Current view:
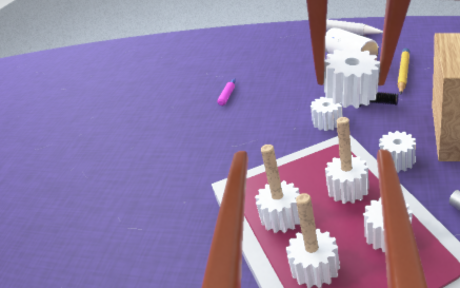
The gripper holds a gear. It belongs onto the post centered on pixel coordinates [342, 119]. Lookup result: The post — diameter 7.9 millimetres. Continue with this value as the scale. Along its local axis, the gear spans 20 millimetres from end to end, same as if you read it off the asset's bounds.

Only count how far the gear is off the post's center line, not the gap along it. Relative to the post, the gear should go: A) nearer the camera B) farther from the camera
B
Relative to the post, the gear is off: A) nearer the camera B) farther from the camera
A
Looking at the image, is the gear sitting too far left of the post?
No
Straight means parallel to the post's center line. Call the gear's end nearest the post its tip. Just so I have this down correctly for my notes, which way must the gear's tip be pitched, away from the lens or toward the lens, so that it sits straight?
Toward
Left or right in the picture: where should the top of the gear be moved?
Left
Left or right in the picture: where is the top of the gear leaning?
Right
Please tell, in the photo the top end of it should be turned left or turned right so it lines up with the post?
left
